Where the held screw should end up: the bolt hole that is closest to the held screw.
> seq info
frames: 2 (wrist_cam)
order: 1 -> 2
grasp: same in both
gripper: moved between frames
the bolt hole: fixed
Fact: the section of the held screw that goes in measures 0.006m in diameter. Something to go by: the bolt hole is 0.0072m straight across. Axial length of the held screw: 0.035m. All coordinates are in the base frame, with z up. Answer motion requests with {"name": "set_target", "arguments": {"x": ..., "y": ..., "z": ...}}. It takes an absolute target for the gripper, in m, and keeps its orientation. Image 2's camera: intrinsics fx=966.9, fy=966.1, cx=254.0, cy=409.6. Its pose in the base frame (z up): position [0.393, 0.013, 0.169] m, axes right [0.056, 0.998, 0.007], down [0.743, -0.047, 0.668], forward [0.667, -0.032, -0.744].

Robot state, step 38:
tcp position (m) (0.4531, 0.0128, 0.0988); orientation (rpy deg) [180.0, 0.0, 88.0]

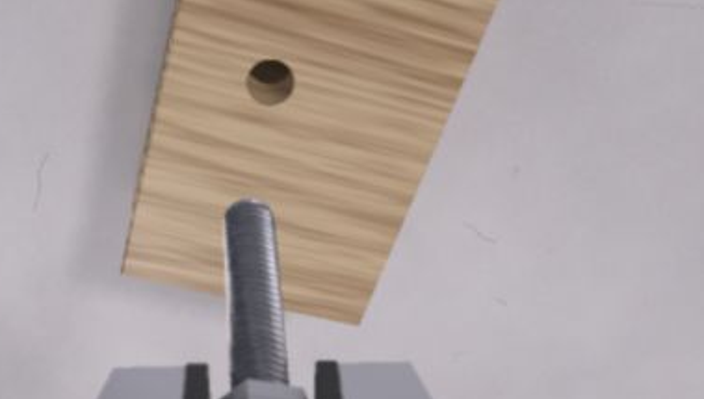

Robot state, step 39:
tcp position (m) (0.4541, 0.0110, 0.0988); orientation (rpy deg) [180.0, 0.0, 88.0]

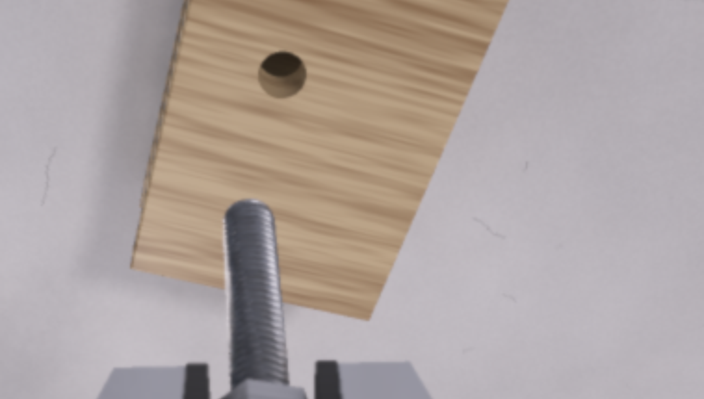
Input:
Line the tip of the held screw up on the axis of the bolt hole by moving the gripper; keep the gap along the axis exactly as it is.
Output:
{"name": "set_target", "arguments": {"x": 0.4552, "y": 0.0160, "z": 0.0988}}
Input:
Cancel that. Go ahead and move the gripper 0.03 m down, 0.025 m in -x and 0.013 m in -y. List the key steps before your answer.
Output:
Now at (0.4541, 0.0110, 0.0988)
Move by (-0.0250, -0.0130, -0.0300)
x: 0.4541 - 0.0250 = 0.4291
y: 0.0110 - 0.0130 = -0.0020
z: 0.0988 - 0.0300 = 0.0688
Answer: {"name": "set_target", "arguments": {"x": 0.4291, "y": -0.0020, "z": 0.0688}}
